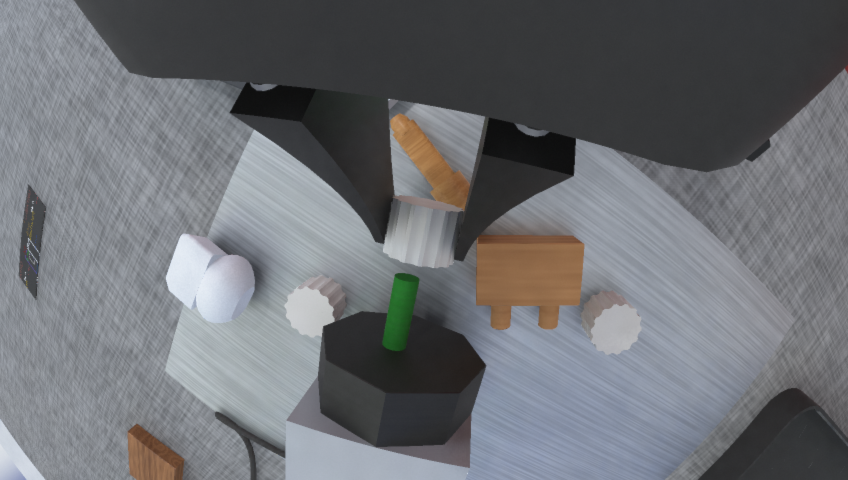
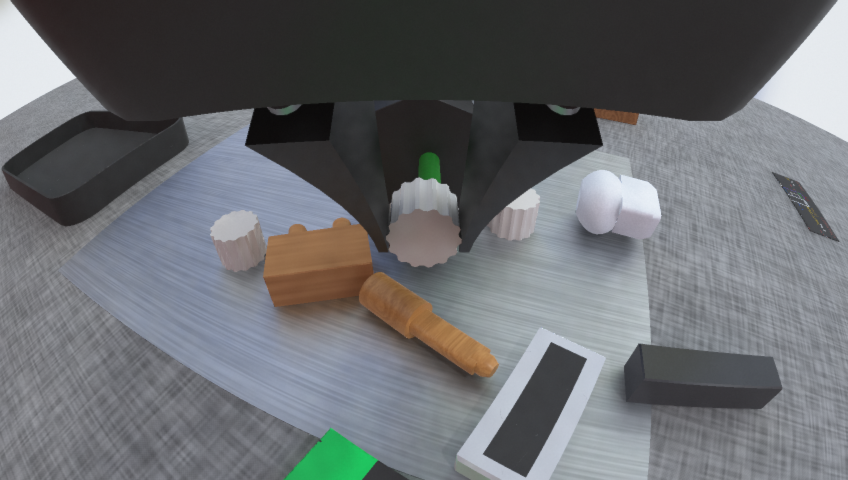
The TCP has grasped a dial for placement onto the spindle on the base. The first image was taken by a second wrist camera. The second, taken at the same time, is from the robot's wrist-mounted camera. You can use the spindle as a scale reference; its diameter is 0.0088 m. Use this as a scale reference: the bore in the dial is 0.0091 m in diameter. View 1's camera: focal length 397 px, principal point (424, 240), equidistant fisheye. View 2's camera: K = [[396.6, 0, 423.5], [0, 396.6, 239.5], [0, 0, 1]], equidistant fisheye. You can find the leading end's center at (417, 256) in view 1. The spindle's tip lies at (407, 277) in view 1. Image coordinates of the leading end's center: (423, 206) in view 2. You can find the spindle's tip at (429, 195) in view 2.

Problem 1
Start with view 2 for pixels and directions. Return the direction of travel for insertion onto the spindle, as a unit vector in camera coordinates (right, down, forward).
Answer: [0.00, -0.64, 0.77]
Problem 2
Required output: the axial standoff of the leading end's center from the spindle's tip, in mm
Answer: 8.5
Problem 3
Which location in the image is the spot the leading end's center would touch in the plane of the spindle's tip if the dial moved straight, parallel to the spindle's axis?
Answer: (423, 193)
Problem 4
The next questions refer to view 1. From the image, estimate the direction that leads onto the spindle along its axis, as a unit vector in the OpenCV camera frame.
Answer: [-0.19, 0.96, 0.21]
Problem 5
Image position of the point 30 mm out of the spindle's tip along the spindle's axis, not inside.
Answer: (424, 191)
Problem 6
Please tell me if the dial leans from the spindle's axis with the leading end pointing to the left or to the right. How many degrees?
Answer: 0.0°
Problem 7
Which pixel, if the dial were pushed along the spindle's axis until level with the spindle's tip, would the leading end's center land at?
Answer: (413, 279)
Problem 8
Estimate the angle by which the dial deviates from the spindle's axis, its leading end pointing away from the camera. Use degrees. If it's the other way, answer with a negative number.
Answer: 0.0
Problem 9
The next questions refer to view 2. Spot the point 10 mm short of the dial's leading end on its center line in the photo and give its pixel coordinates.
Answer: (423, 224)
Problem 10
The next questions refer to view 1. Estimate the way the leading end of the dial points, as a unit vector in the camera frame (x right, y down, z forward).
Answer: [-0.19, 0.96, 0.21]
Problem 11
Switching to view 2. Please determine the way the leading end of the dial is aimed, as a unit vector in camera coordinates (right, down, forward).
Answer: [0.00, -0.64, 0.77]
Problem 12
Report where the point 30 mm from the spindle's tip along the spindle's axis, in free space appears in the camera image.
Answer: (431, 248)
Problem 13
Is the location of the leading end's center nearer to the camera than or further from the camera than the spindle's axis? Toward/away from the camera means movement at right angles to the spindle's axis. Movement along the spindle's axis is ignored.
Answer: nearer
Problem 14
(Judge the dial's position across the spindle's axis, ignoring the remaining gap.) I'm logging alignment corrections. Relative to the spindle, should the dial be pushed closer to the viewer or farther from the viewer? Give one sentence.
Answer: It should be pushed farther from the viewer.
